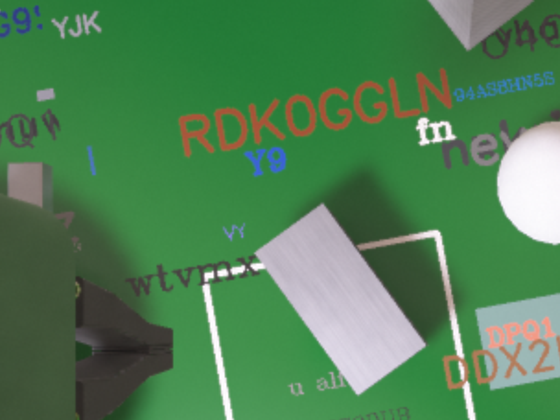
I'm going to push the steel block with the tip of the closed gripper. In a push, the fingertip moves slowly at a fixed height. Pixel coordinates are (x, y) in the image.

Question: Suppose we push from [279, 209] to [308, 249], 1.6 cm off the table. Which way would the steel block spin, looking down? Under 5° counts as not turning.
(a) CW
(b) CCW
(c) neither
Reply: c
